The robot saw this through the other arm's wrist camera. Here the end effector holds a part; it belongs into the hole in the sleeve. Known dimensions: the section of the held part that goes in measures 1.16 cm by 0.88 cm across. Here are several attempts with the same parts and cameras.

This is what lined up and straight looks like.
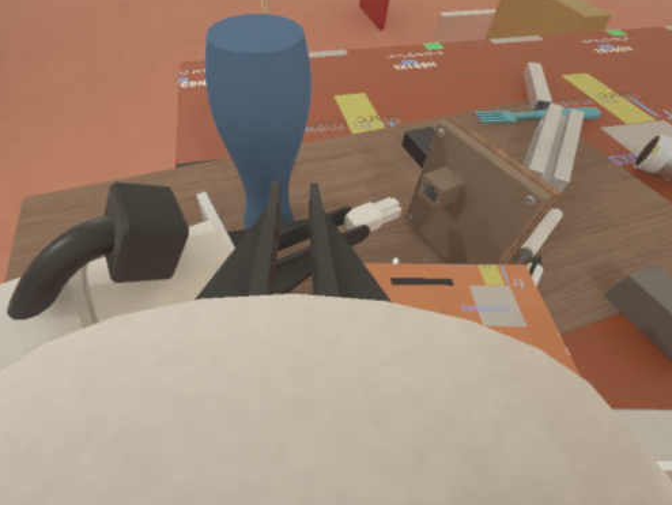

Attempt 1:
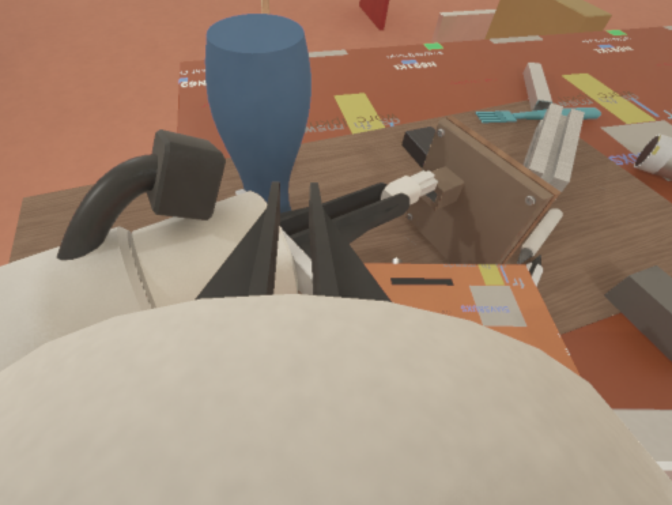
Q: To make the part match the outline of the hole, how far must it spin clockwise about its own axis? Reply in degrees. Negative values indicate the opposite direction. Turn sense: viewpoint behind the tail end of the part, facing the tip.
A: 1
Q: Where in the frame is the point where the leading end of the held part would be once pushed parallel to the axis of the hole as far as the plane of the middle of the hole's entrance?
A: [435, 177]
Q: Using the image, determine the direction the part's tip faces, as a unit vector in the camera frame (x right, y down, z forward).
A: [0.85, -0.40, 0.35]

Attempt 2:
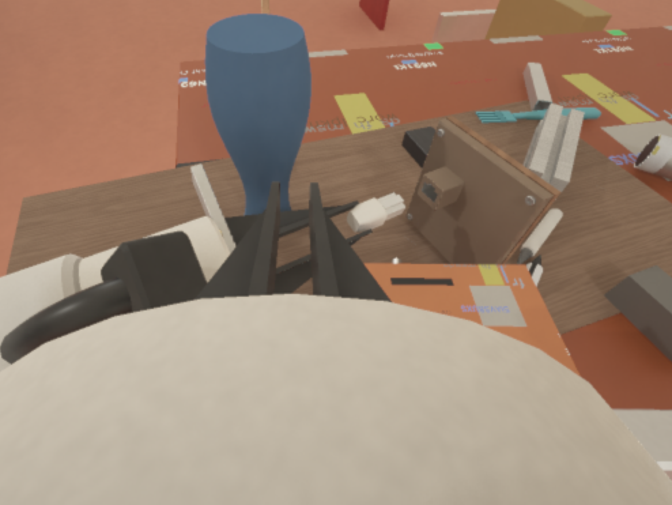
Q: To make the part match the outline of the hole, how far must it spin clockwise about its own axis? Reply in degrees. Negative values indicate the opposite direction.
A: -10
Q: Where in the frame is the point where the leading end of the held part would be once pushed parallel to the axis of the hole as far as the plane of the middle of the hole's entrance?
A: [434, 187]
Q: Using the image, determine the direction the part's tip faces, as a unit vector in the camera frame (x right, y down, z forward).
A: [0.87, -0.35, 0.34]

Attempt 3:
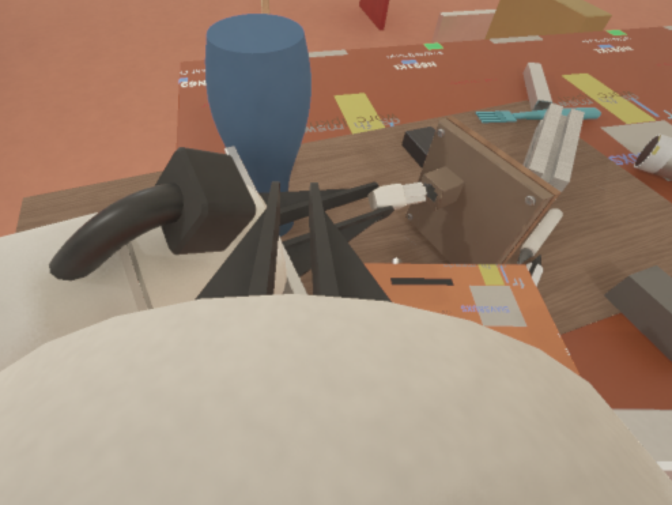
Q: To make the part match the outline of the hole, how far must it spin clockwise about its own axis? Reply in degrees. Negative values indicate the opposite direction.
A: -33
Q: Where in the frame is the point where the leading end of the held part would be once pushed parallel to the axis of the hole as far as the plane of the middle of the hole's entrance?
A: [431, 188]
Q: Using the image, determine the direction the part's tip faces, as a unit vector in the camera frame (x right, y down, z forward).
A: [0.96, -0.17, 0.23]

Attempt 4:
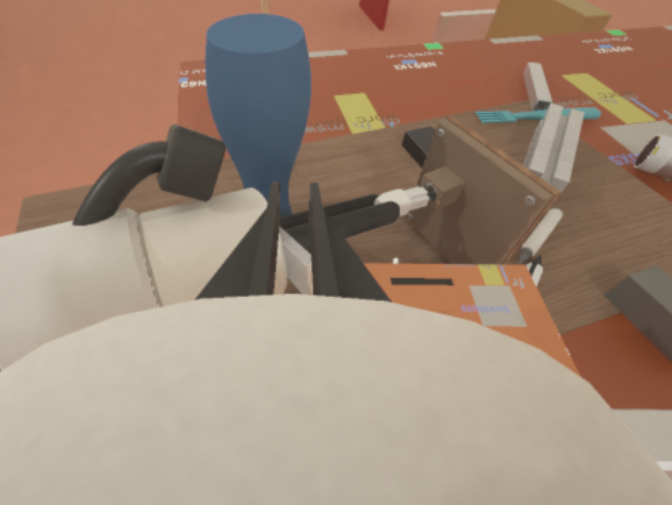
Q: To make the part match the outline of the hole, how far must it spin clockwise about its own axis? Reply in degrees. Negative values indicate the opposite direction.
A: 0
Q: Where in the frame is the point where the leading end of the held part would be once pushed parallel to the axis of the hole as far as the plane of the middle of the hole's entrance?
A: [426, 194]
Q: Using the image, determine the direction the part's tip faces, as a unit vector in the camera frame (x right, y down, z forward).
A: [0.92, -0.26, 0.31]
